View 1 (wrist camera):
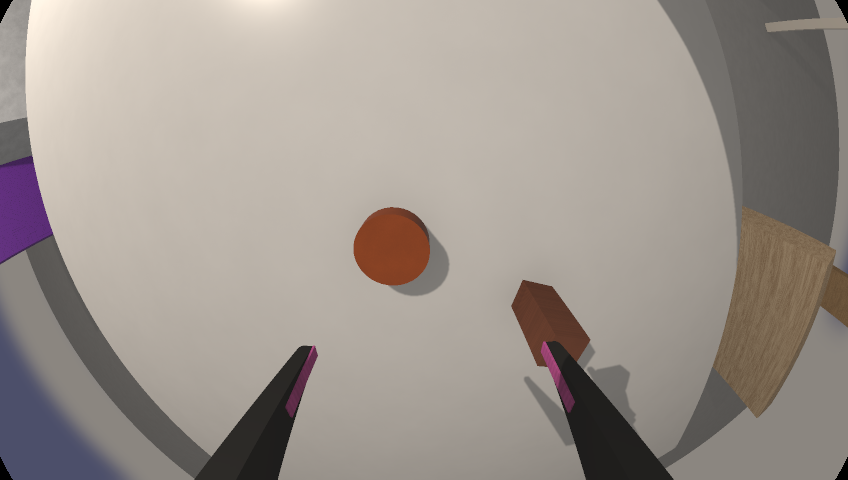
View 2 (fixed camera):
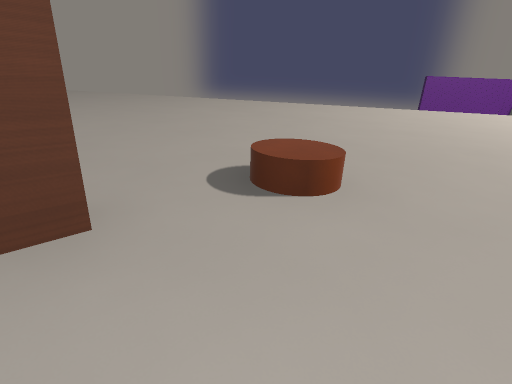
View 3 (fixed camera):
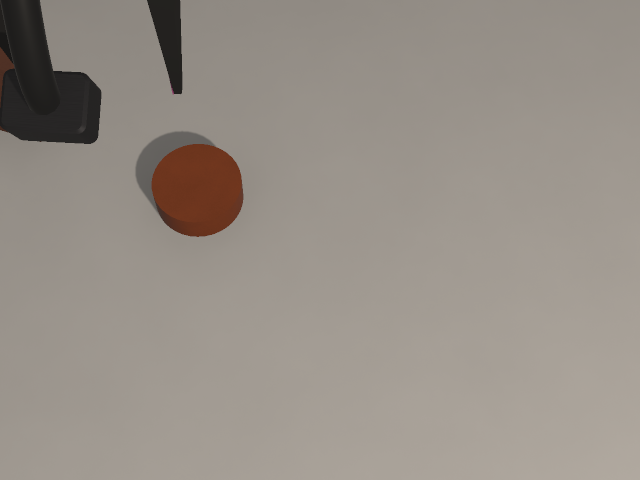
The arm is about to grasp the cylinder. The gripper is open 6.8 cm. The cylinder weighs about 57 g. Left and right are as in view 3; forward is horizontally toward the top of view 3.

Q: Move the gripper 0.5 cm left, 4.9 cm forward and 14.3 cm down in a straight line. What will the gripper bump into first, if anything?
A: Nothing
